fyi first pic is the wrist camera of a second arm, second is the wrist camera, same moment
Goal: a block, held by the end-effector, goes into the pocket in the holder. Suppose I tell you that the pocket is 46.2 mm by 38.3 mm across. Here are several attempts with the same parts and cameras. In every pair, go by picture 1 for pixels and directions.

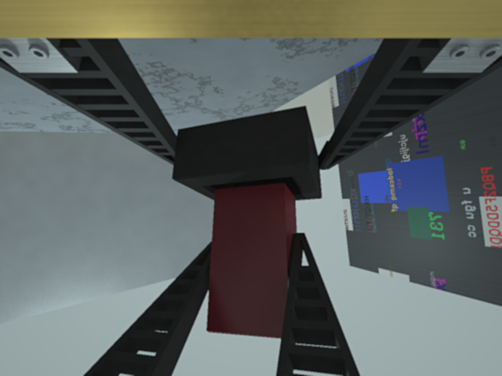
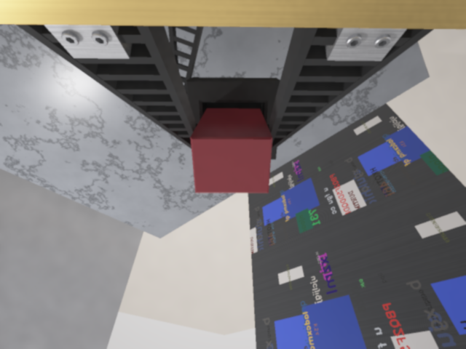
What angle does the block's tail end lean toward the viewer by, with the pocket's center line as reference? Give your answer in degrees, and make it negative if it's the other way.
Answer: 0
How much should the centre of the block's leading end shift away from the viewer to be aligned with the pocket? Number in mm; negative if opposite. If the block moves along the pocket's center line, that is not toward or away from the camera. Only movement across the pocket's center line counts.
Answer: 0.0
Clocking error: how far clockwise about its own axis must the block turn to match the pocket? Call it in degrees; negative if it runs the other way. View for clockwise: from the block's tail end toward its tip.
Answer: 0
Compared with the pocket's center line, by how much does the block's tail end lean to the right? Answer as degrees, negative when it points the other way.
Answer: 0
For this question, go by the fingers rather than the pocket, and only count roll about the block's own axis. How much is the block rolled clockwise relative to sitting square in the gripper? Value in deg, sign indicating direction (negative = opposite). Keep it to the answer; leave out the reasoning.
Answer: 0
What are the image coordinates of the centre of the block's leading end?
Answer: (257, 192)
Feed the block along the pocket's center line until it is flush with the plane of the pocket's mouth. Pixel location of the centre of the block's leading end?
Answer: (257, 192)
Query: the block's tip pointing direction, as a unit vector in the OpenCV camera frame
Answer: [0.00, -0.95, 0.32]

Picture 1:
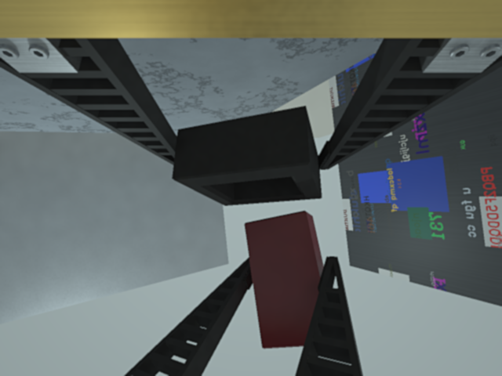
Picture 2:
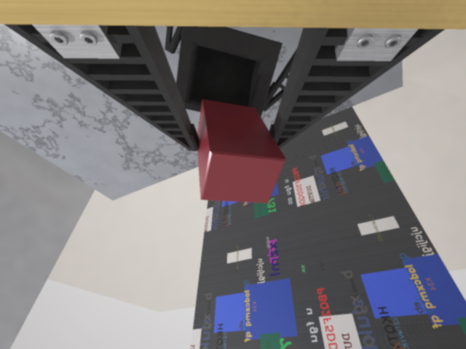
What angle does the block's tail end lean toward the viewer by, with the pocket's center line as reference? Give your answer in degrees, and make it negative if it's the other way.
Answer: -3
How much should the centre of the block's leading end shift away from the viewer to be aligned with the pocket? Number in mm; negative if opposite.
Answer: -23.8
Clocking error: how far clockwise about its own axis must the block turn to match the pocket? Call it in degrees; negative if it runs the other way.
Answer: 1
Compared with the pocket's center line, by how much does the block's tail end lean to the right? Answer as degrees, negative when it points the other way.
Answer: 9
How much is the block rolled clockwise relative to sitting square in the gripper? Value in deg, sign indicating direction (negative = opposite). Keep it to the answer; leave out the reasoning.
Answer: 13
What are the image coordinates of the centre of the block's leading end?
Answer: (280, 218)
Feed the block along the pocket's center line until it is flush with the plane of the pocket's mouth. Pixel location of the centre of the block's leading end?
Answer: (279, 202)
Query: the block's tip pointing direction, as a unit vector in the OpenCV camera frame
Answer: [-0.16, -0.95, 0.27]

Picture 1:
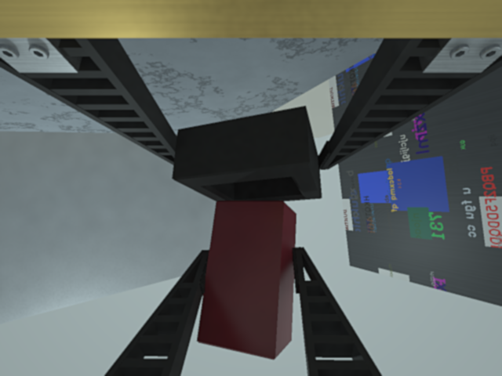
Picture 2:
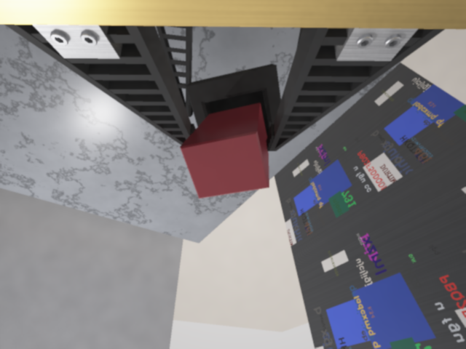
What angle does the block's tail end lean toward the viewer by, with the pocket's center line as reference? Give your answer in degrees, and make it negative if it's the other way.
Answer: -1
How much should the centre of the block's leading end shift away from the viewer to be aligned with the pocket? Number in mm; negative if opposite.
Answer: -3.1
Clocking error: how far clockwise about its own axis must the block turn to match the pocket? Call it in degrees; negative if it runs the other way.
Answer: 2
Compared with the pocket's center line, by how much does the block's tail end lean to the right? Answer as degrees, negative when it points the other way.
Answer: -5
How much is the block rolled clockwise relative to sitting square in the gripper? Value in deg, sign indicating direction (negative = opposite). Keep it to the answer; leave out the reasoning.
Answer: -14
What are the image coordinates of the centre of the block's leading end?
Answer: (258, 206)
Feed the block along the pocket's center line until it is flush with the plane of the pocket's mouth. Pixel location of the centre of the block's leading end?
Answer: (258, 194)
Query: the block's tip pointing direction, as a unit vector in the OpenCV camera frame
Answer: [0.08, -0.95, 0.30]

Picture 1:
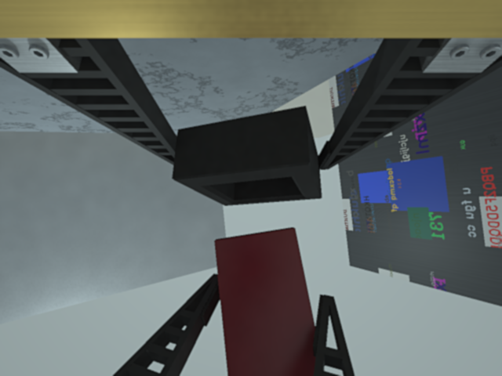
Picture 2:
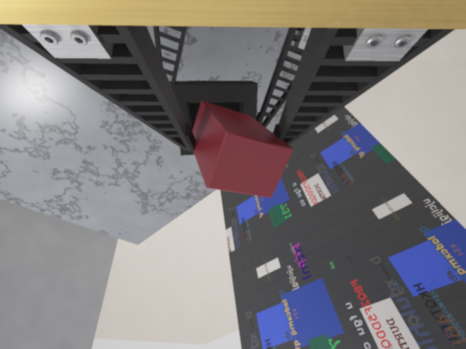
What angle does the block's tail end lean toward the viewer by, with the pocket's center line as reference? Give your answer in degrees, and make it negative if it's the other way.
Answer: 0
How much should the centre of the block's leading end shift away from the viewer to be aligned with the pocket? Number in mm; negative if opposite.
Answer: 4.4
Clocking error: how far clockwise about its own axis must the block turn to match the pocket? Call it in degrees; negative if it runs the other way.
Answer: -20
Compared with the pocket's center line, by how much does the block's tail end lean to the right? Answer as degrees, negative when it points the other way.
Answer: 9
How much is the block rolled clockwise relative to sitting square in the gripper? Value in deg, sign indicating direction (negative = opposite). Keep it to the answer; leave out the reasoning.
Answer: 20
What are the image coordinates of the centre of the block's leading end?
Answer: (254, 236)
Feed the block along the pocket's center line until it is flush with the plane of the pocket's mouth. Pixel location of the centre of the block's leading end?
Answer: (254, 190)
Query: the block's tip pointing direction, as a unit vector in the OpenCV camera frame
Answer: [-0.16, -0.94, 0.31]
